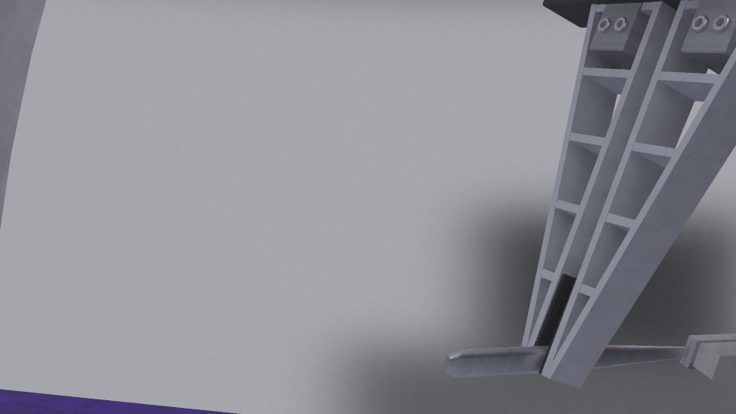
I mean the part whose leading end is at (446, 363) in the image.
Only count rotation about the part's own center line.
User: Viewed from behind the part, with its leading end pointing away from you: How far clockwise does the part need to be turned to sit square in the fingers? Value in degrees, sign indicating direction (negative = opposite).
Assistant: 11

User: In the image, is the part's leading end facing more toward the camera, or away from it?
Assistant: Toward

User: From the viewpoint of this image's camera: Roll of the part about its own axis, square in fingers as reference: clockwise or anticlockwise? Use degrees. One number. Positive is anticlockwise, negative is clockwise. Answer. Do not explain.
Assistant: -11

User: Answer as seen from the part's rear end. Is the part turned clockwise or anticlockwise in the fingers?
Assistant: Anticlockwise
